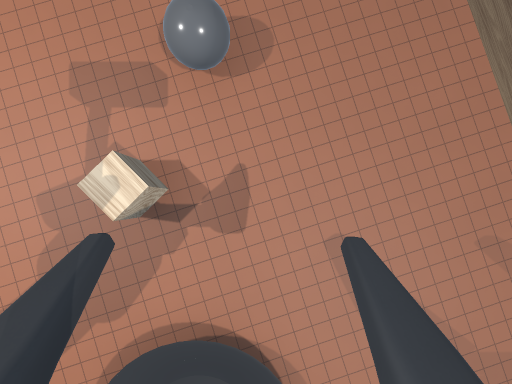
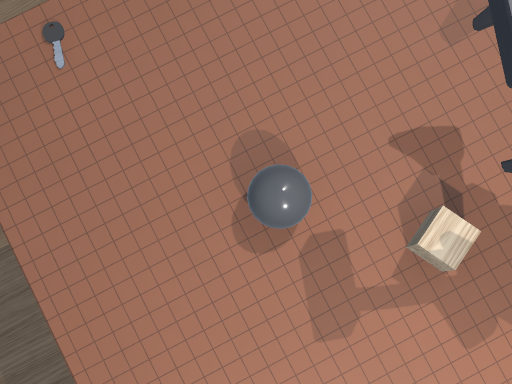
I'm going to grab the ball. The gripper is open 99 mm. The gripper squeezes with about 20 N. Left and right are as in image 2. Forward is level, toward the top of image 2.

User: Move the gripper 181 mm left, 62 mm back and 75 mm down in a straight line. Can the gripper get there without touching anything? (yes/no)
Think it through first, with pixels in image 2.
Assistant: Path of the gripper's tip: (489, 95) to (241, 194)
Height above the table: 121 mm to 46 mm
Nothing is in the way.
Answer: yes
